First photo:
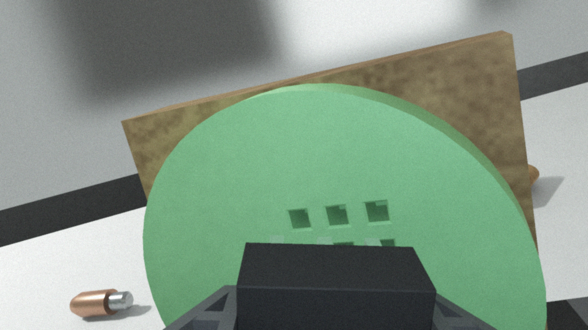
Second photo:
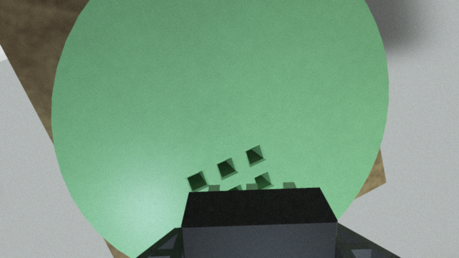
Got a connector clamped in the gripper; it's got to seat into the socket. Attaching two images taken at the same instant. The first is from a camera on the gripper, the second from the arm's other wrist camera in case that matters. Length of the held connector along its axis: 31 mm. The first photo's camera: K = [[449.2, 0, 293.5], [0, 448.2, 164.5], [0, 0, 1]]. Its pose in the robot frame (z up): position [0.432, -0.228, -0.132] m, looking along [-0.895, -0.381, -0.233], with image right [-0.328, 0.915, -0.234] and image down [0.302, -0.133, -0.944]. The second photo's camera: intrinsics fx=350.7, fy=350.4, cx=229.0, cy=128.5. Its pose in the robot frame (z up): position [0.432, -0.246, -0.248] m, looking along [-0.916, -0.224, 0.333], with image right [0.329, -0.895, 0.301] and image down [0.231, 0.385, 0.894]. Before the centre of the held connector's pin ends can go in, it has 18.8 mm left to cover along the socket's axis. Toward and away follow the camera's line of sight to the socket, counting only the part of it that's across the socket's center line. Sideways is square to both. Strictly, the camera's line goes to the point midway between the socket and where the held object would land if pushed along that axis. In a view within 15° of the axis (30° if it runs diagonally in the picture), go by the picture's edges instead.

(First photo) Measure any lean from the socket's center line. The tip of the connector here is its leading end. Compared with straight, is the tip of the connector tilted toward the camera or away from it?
The tip is tilted 9° away from the camera.

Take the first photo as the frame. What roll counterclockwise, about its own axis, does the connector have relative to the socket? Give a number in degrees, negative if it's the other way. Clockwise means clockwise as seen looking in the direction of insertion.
-16

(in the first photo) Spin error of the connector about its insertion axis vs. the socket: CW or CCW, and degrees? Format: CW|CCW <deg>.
CW 16

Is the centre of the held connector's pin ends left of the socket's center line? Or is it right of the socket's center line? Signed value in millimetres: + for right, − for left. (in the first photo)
-1
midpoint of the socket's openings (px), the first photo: x=340, y=235
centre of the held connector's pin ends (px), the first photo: x=322, y=263
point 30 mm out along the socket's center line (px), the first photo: x=311, y=291
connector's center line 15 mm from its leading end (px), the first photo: x=327, y=297
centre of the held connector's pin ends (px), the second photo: x=252, y=205
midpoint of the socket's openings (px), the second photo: x=231, y=181
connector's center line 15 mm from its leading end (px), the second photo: x=255, y=230
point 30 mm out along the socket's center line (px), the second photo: x=265, y=218
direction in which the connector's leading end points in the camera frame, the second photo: [0.00, -0.29, 0.96]
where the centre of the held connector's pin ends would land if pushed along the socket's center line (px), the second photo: x=232, y=183
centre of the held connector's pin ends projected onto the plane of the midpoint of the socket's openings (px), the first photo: x=340, y=232

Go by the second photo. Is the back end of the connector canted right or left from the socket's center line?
left

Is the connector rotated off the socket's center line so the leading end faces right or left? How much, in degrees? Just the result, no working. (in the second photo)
19° right
